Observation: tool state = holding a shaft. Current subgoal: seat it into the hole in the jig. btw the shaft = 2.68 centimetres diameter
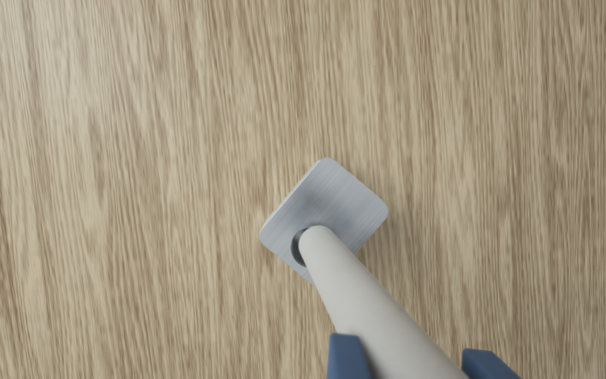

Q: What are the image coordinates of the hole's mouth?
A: [312, 247]
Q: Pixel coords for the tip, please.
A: [317, 243]
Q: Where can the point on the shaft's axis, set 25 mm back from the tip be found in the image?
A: [328, 260]
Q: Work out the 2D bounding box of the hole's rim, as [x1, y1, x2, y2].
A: [292, 227, 331, 266]
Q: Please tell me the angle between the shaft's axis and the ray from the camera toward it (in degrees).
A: 28
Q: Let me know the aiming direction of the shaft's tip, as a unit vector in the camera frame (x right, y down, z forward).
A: [-0.20, -0.17, 0.96]
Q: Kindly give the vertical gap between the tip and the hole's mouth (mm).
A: 4
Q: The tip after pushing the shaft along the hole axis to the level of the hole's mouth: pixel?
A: [316, 242]
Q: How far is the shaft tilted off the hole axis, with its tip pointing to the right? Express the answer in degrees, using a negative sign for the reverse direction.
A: -8
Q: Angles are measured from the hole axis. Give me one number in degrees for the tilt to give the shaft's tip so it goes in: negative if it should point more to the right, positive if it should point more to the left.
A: -8°
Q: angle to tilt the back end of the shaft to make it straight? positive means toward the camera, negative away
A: +10°
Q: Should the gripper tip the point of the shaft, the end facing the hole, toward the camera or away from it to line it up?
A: Away from it
